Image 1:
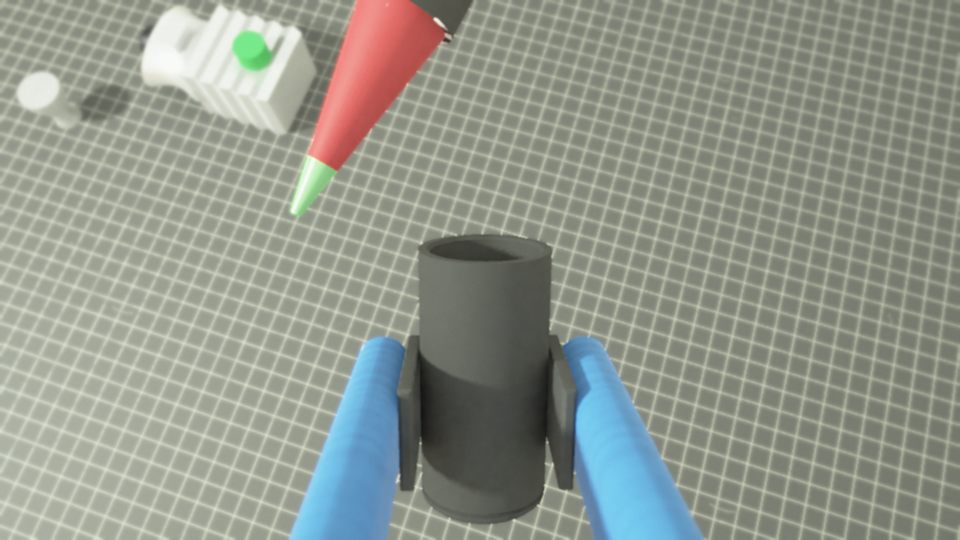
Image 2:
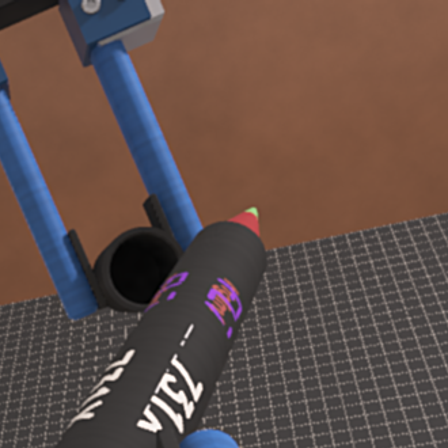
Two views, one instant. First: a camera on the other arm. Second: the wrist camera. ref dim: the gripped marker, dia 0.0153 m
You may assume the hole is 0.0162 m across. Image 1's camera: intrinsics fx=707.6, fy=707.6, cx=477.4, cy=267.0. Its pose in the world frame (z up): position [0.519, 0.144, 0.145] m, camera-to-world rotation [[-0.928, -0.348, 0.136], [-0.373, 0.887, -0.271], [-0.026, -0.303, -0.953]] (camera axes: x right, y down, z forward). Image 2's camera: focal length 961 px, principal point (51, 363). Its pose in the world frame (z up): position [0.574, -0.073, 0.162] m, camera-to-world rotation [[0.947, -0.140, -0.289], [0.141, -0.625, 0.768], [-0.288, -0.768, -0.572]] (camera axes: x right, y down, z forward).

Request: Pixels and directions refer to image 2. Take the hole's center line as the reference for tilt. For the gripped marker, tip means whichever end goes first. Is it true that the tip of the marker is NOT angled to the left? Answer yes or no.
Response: yes
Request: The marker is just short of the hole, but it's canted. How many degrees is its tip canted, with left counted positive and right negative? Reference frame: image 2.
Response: -20°
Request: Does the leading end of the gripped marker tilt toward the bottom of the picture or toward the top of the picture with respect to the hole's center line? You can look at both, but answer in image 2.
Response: up
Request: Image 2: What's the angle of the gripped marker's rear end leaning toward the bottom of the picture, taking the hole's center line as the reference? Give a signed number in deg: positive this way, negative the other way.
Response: 23
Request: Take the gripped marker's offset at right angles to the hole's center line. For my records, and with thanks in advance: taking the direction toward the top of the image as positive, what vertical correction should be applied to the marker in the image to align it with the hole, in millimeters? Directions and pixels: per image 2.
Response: -12.8 mm
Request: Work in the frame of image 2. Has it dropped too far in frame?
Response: No
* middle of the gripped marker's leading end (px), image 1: (295, 214)
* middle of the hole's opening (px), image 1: (485, 247)
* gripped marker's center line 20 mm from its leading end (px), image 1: (362, 89)
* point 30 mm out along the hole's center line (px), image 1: (486, 32)
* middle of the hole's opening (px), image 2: (144, 269)
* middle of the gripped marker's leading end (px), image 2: (253, 211)
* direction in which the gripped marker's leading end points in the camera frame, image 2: [0.33, -0.42, 0.84]
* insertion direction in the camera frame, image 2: [-0.02, -0.05, 1.00]
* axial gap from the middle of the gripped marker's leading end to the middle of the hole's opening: 5.3 mm
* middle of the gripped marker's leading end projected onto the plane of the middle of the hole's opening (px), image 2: (247, 213)
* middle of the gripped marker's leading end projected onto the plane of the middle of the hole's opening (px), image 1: (297, 251)
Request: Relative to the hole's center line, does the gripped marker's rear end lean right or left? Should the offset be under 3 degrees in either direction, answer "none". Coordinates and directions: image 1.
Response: right
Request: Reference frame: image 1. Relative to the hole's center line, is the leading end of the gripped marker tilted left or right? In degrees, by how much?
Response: left, 30 degrees
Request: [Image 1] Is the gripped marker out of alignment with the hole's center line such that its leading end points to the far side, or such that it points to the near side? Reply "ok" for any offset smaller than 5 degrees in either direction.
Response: near side
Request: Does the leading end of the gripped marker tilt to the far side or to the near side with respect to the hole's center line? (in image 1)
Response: near side
